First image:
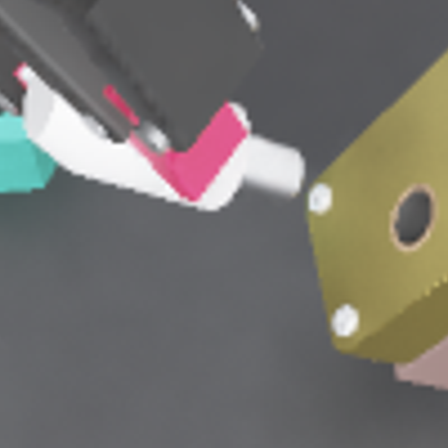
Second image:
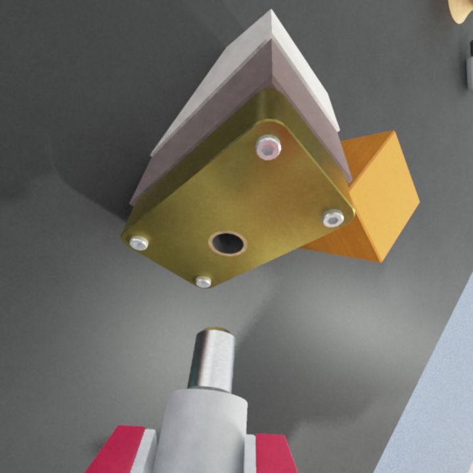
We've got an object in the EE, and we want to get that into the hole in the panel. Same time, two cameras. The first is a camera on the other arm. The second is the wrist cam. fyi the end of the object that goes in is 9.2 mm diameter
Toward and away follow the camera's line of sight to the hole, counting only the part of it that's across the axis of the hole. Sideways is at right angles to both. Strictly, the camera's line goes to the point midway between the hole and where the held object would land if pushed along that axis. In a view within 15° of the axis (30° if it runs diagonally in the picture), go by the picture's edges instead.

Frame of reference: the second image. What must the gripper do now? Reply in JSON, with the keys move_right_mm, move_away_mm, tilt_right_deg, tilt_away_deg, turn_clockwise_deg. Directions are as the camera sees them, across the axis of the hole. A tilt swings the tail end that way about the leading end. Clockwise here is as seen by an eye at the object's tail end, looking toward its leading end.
{"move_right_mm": 0.0, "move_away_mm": 0.0, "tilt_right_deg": 0, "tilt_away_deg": 0, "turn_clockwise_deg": 0}
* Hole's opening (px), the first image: (413, 217)
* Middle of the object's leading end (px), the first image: (291, 179)
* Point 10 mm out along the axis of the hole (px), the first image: (371, 204)
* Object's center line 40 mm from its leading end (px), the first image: (68, 109)
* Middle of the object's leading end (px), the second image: (216, 332)
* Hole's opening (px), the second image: (227, 243)
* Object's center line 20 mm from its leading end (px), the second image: (203, 436)
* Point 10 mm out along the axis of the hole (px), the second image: (224, 271)
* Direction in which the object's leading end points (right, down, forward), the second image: [0.08, -0.74, 0.67]
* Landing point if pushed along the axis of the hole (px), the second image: (227, 243)
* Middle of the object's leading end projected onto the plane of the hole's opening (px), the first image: (413, 218)
